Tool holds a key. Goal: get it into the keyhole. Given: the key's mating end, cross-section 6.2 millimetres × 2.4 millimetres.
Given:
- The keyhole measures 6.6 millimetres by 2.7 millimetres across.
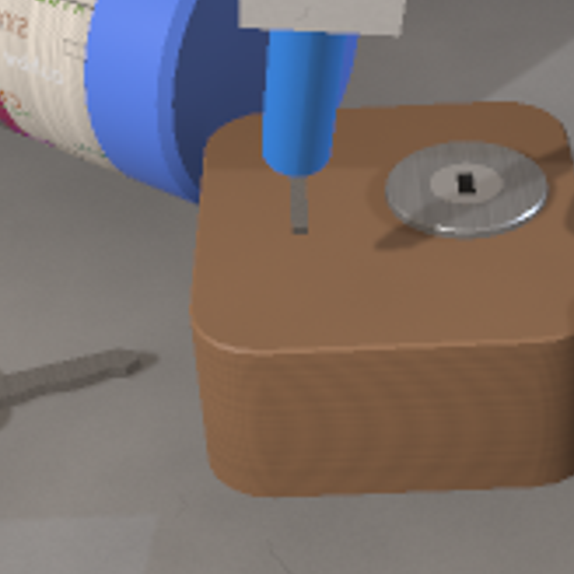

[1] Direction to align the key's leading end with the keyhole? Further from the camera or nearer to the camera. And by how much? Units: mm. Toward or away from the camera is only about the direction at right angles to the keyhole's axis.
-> Further, 24.8 mm
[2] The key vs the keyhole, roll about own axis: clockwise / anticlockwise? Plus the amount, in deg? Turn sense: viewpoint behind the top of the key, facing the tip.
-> Can't tell exactly from this view: somewhere between 11° clockwise and 29° anticlockwise. I'd look again from closer, or from another side.
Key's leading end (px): x=300, y=231
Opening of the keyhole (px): x=466, y=183
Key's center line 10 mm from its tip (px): x=298, y=178
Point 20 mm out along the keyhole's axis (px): x=466, y=80
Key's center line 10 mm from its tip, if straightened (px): x=296, y=177
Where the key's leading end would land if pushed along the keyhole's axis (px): x=303, y=277
